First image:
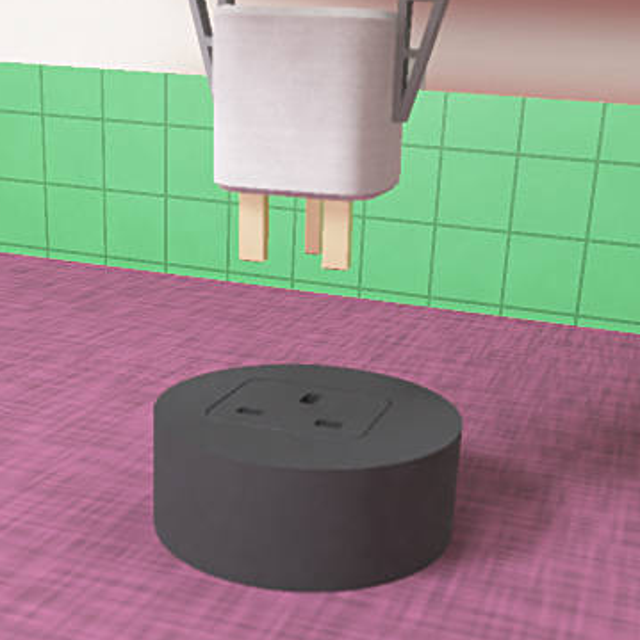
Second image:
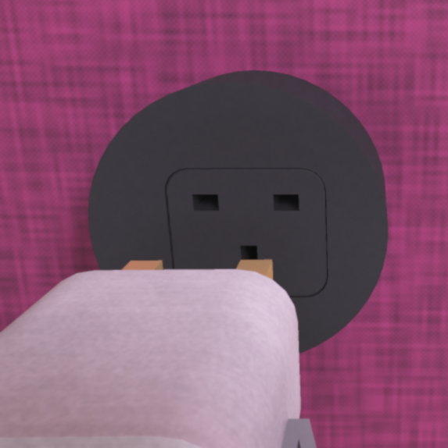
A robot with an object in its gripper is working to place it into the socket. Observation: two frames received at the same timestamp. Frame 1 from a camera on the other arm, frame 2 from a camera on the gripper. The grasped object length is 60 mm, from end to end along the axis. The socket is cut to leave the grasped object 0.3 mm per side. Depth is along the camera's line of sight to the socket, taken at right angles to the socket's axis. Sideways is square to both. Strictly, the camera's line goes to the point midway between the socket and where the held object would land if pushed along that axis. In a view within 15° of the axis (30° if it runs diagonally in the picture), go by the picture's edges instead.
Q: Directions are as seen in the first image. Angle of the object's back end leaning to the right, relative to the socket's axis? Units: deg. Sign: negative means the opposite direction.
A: -1
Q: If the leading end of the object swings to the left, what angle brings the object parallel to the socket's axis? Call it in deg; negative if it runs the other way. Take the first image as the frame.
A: 1
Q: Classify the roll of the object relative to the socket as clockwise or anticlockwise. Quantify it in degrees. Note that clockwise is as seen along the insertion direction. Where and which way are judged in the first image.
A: 0°
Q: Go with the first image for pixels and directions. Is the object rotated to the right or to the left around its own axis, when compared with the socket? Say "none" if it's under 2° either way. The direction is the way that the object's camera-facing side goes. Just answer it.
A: none
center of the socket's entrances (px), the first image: (301, 406)
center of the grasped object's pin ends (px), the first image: (307, 257)
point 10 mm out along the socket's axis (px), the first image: (303, 371)
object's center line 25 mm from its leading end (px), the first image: (309, 159)
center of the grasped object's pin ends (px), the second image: (206, 310)
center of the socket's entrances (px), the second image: (248, 235)
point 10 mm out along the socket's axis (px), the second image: (239, 249)
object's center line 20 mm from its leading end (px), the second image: (174, 368)
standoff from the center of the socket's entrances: 41.1 mm
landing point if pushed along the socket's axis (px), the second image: (248, 235)
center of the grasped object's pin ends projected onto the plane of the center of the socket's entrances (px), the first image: (300, 406)
